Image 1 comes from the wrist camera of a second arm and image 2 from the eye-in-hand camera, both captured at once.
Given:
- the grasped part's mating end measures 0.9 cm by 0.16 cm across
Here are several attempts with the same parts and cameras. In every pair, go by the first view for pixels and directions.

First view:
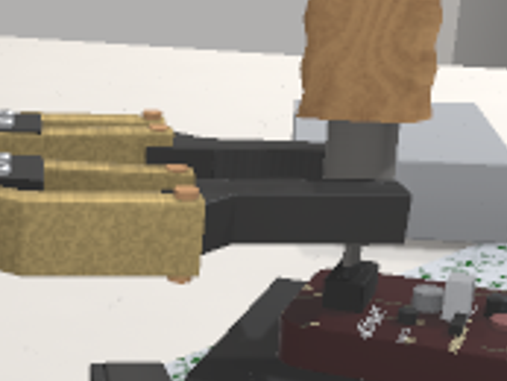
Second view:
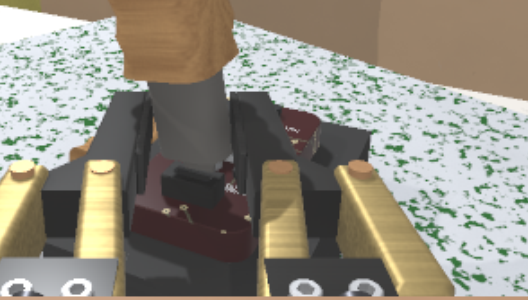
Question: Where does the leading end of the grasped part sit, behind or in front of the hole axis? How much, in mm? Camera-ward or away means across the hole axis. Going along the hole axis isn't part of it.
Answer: 2.2 mm in front
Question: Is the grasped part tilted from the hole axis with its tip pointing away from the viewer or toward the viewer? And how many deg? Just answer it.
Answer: 8° toward
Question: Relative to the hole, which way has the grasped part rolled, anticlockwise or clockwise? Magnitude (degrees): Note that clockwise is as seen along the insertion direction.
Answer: 2° clockwise
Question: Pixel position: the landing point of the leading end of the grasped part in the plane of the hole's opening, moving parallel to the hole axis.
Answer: (350, 273)

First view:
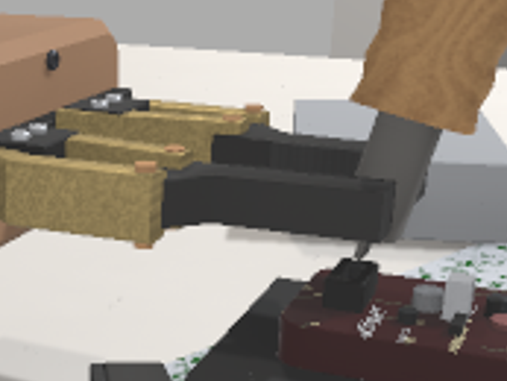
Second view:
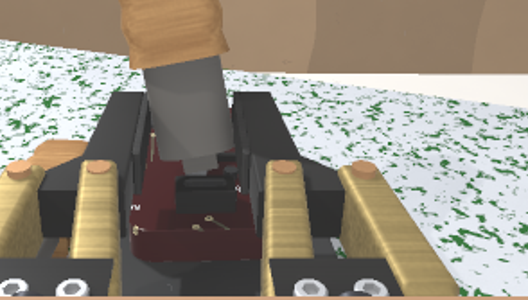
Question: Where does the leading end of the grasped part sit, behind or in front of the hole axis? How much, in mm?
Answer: 0.8 mm behind
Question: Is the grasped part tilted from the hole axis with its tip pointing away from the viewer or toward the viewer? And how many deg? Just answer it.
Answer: 8° toward
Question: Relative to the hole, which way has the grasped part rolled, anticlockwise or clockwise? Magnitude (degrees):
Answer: 0°
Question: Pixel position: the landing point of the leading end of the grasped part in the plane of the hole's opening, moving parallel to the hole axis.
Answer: (359, 269)

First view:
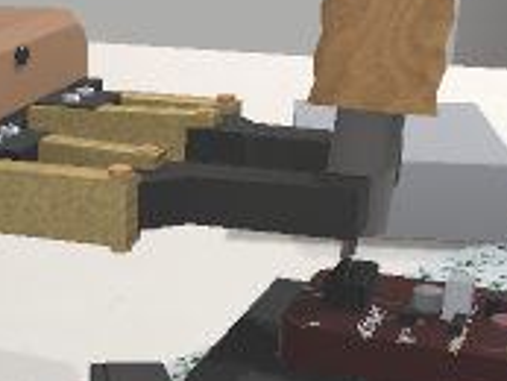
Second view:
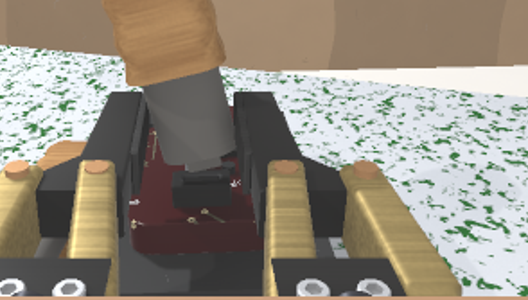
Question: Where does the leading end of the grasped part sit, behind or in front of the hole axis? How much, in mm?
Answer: 1.1 mm in front
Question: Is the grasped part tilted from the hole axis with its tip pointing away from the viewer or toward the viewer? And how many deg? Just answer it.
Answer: 11° toward
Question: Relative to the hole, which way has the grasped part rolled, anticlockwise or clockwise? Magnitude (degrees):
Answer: 0°
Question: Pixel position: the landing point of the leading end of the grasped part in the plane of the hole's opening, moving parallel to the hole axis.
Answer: (346, 271)

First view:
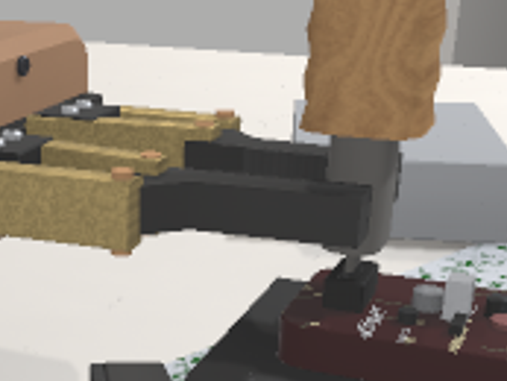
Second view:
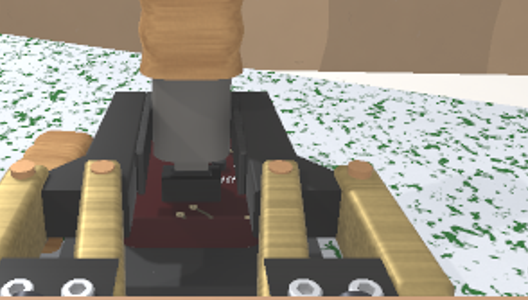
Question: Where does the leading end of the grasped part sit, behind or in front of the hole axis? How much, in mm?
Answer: 0.0 mm
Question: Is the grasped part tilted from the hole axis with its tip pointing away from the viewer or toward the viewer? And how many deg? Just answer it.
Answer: 0°
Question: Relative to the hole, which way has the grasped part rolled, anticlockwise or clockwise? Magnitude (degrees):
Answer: 0°
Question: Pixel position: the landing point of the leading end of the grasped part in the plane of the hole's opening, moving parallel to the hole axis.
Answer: (352, 270)
